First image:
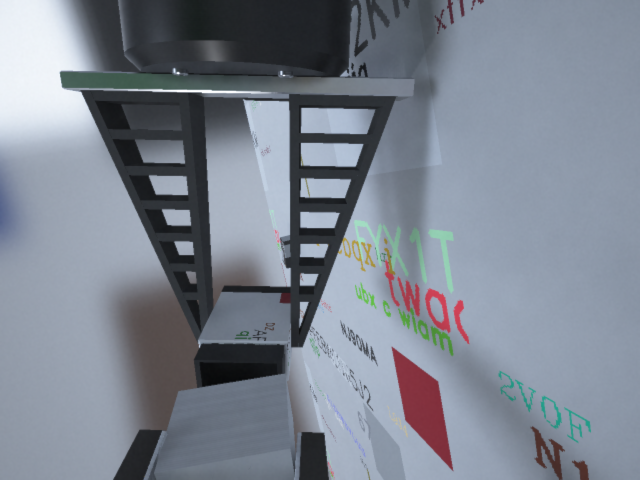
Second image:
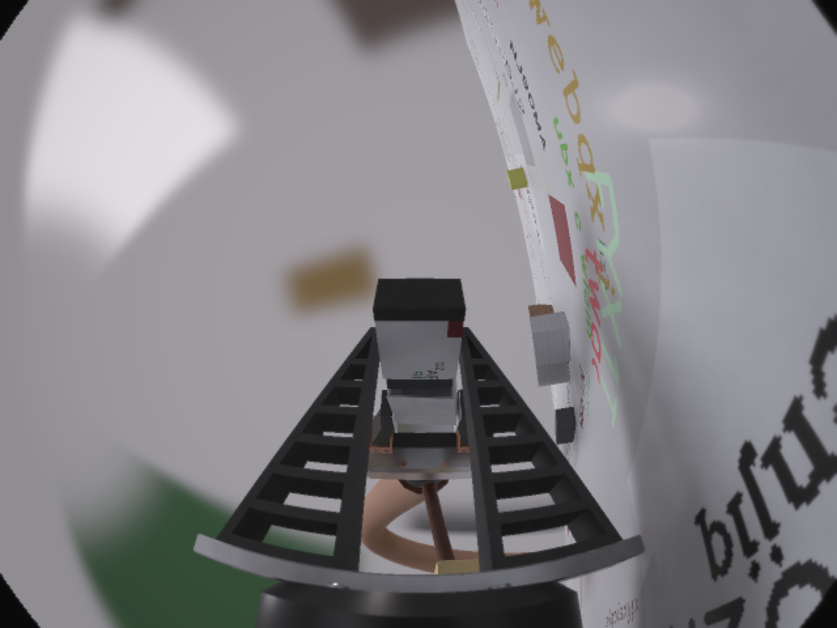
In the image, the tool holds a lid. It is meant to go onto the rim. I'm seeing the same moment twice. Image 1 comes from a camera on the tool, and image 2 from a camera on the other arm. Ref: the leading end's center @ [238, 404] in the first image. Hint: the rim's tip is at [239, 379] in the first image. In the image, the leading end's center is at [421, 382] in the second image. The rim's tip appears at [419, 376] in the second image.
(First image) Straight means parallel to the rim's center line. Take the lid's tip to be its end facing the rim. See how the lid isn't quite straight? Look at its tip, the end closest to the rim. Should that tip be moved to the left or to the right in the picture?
Right

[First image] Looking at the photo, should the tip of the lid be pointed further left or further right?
It should be pointed further right.

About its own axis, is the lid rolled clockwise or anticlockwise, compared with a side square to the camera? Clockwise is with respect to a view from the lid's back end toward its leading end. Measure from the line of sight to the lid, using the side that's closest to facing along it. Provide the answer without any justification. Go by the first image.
Anticlockwise
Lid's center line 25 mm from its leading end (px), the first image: [231, 471]
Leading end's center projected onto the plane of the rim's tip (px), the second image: [422, 371]

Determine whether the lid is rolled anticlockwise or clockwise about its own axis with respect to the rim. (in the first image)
Anticlockwise

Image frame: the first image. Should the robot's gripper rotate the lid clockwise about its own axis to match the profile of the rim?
Yes
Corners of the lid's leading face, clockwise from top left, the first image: [178, 390], [285, 372], [293, 418], [192, 435]
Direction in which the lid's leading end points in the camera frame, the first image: [-0.13, -0.37, 0.92]

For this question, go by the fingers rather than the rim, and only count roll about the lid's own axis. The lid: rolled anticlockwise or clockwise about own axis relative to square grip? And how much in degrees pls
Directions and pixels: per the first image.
Anticlockwise, 7°
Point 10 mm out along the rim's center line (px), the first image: [233, 399]
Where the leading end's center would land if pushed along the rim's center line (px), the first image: [243, 385]
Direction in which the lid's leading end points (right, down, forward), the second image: [-0.13, -0.76, -0.63]

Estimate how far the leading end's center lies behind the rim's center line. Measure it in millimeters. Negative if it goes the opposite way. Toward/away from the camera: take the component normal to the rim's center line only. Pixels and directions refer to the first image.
2.5

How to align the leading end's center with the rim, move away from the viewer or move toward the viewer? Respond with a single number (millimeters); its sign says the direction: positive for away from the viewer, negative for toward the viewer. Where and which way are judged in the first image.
-2.5
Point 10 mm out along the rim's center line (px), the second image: [419, 387]
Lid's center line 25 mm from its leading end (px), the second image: [426, 406]

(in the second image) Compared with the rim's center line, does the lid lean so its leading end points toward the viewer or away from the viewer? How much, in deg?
0°

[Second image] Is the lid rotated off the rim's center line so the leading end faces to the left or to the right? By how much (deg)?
Left, 7°
